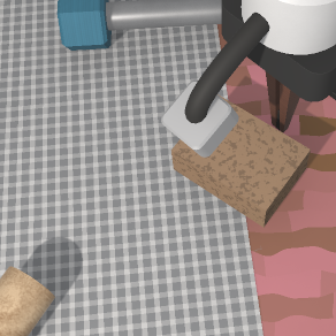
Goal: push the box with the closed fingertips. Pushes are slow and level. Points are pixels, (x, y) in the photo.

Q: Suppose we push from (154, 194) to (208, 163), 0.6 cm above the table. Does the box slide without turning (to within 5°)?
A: No
